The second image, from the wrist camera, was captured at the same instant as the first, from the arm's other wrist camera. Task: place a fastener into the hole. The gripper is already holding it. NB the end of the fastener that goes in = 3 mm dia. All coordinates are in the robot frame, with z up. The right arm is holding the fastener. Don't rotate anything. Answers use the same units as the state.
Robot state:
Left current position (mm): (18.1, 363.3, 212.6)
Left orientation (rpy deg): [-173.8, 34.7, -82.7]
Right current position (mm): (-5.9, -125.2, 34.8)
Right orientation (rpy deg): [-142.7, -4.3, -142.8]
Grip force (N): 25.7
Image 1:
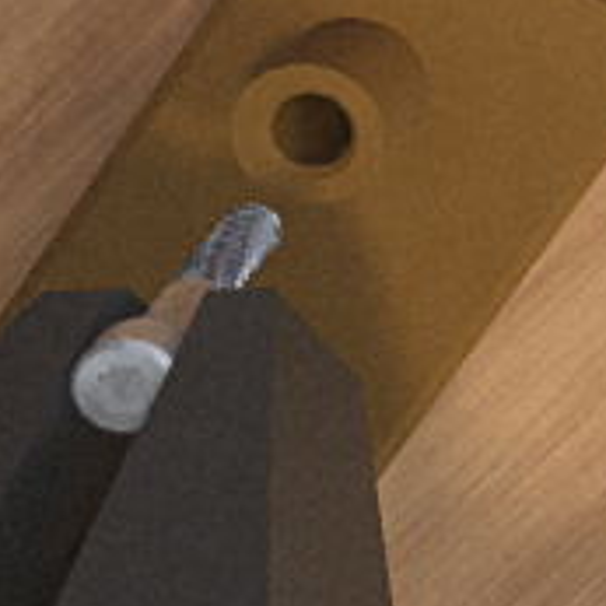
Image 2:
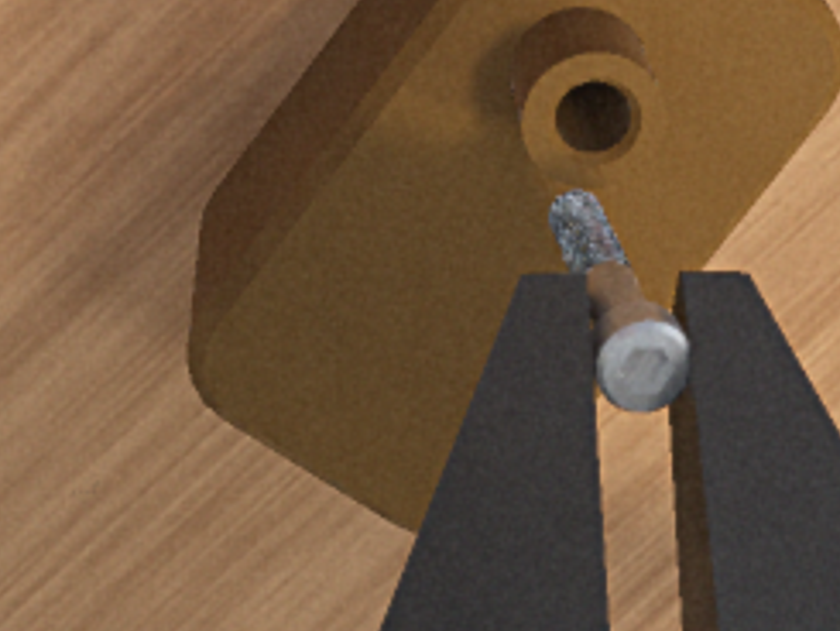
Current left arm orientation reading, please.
[-173.8, 34.7, -82.7]

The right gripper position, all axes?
(-5.9, -125.2, 34.8)

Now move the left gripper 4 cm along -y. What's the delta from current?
(0.0, -40.0, 0.0)
